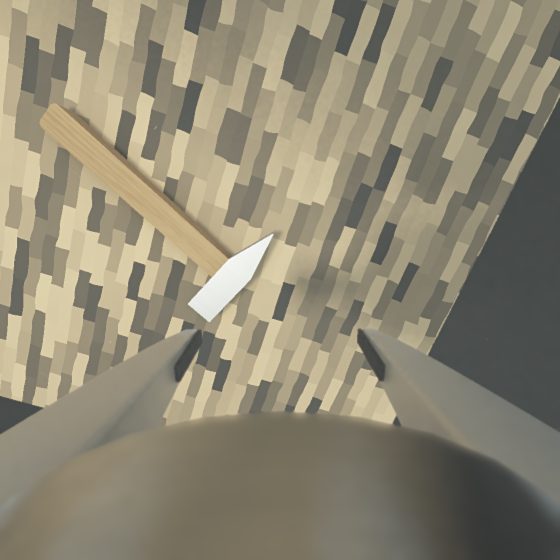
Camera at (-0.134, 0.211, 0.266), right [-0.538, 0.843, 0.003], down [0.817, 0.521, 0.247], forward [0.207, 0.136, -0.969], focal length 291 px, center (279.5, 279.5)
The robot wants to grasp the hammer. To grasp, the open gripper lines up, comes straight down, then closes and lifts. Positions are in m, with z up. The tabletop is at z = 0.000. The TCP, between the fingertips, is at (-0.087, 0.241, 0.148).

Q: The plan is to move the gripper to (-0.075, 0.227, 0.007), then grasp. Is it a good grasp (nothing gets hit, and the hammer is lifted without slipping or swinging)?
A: No.
